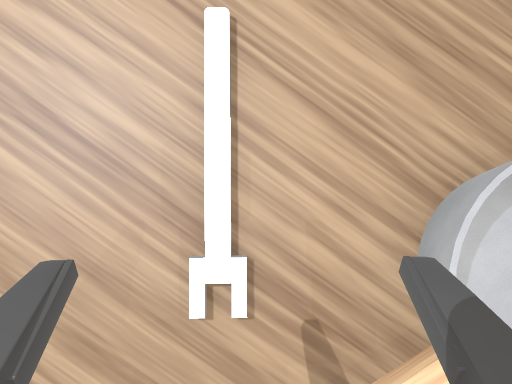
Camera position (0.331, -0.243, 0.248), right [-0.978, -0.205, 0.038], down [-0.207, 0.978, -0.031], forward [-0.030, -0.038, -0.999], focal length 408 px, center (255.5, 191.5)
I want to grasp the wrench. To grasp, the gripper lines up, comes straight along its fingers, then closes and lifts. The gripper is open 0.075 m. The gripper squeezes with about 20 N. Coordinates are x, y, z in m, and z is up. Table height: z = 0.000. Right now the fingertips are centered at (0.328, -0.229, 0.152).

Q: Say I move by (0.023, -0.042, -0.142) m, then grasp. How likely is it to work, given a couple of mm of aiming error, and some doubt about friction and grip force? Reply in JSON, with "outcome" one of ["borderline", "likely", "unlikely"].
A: {"outcome": "borderline"}
